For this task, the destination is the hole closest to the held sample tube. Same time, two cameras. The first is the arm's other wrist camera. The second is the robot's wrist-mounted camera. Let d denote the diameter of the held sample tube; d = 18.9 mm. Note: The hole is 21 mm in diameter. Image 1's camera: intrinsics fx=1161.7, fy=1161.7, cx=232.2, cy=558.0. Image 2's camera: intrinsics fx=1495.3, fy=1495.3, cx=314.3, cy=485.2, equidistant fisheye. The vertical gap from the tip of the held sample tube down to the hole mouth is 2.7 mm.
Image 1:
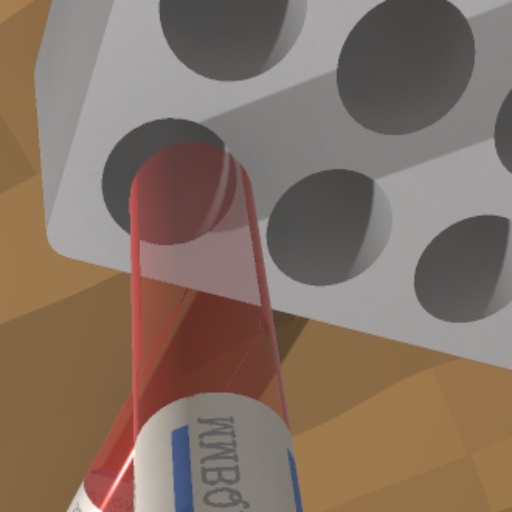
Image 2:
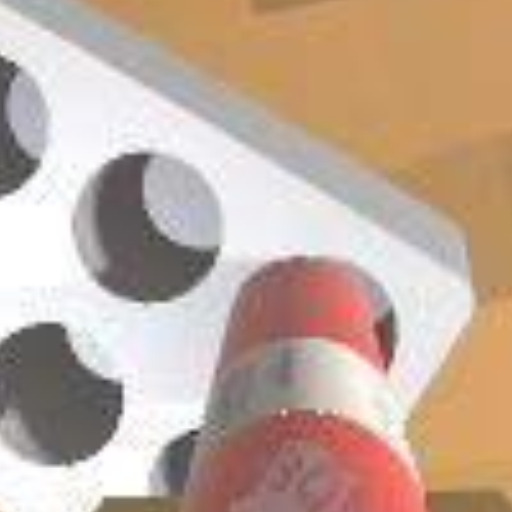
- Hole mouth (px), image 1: [169, 184]
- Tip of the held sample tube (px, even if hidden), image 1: [191, 197]
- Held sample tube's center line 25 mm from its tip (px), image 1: [199, 290]
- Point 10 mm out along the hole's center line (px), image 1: [177, 216]
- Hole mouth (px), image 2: [320, 332]
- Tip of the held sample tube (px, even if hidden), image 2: [298, 325]
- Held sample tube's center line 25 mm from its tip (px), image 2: [299, 362]
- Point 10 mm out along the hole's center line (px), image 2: [315, 347]
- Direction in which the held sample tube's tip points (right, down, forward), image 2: [-0.01, -0.28, 0.96]
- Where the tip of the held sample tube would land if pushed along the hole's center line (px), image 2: [300, 321]
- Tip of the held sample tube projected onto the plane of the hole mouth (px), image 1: [189, 188]

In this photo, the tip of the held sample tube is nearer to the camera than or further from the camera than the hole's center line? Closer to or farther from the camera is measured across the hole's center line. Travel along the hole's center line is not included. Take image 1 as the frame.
Further

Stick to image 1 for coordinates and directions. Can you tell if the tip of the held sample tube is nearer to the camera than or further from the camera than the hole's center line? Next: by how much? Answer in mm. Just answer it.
1.5 mm further

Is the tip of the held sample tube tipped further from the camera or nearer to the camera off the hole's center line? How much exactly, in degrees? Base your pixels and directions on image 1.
1° nearer

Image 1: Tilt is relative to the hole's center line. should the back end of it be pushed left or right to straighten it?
right

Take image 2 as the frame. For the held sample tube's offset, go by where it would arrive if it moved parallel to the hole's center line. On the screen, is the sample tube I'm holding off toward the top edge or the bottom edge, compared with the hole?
top

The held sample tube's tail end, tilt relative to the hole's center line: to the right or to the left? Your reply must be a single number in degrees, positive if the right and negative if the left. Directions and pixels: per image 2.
5

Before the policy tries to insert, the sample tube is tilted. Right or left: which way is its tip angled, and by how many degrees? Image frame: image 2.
Left, 5 degrees
